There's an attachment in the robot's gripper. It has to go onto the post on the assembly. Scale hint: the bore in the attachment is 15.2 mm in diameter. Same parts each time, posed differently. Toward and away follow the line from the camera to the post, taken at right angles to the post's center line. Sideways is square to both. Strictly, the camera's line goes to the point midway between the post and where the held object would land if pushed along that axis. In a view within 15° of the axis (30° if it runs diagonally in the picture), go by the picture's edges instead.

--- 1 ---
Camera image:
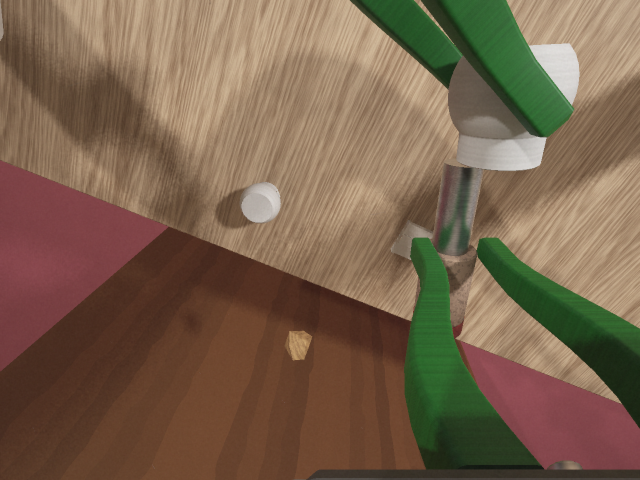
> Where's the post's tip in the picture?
(464, 162)

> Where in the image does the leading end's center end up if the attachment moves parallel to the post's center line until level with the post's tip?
(494, 170)

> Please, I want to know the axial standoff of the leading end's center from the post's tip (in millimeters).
3 mm

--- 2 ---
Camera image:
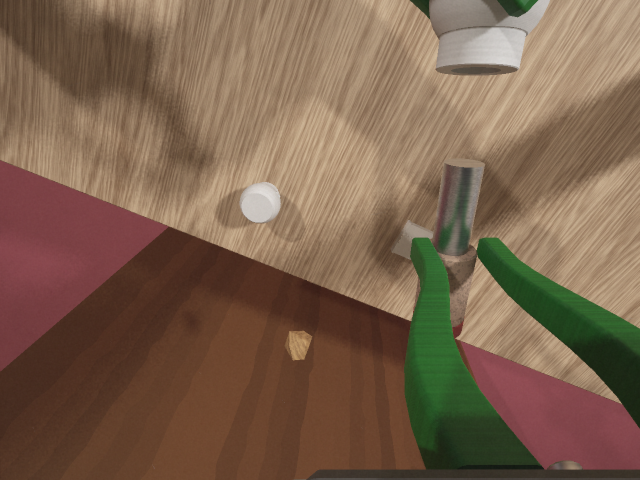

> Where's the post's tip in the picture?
(464, 162)

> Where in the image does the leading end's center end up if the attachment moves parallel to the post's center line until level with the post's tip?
(460, 163)

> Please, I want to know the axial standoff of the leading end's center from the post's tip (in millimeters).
30 mm

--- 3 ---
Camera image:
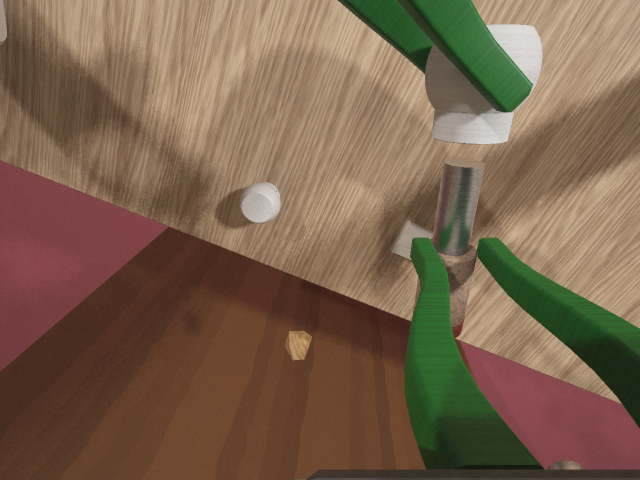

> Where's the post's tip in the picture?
(464, 162)

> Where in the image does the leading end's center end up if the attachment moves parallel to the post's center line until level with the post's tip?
(464, 162)

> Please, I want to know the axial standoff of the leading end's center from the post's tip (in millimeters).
9 mm

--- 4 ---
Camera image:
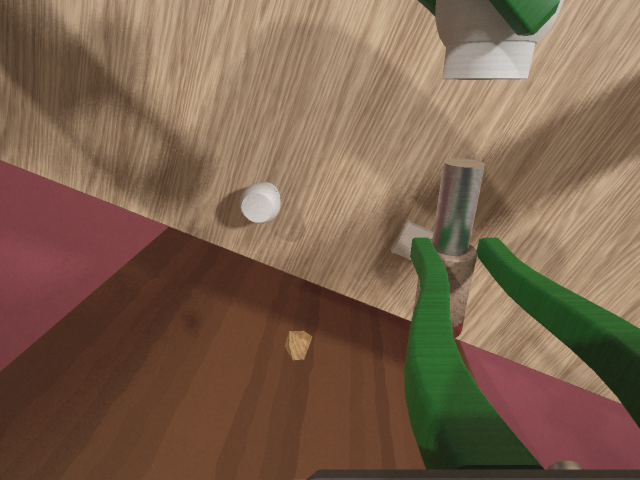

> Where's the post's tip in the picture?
(464, 162)

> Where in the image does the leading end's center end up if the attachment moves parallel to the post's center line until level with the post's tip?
(468, 165)

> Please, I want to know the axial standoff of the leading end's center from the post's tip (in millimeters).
28 mm
